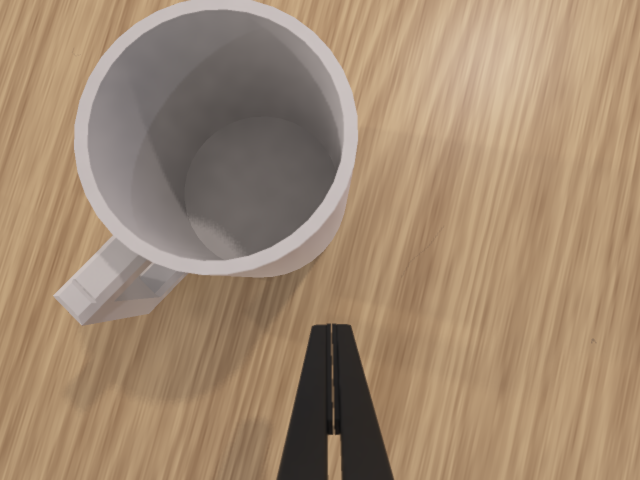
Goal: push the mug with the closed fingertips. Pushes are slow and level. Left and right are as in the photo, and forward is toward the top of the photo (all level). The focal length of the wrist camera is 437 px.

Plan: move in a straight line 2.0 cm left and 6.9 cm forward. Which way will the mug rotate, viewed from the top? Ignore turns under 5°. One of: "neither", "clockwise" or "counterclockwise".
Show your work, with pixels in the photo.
The push goes from (331, 330) to (260, 87).
In the photo, it goes mostly up.
The center of mass is at (236, 186). Projected to the push's height, it's at (211, 161).
The push's line passes right of the center of mass.
Pushing up, right of the center of mass, turns it counterclockwise.
Answer: counterclockwise
